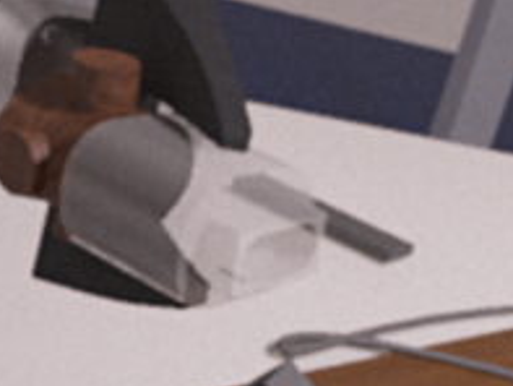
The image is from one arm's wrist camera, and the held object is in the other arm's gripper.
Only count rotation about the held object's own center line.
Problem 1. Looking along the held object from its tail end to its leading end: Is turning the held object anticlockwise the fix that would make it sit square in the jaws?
yes
